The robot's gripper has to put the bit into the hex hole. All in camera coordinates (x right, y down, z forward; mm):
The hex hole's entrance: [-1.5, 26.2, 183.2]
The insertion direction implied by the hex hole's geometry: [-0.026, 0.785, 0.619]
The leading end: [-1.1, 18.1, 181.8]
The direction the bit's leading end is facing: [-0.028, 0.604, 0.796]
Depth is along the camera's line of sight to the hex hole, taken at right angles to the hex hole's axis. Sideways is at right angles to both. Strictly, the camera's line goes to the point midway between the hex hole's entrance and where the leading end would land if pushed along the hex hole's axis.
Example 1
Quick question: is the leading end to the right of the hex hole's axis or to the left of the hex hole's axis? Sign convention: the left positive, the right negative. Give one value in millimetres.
0
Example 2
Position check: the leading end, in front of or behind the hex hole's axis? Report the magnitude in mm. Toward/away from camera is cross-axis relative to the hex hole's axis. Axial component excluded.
4 mm behind
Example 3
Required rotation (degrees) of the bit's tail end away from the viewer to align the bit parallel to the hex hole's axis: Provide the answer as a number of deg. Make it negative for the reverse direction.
15
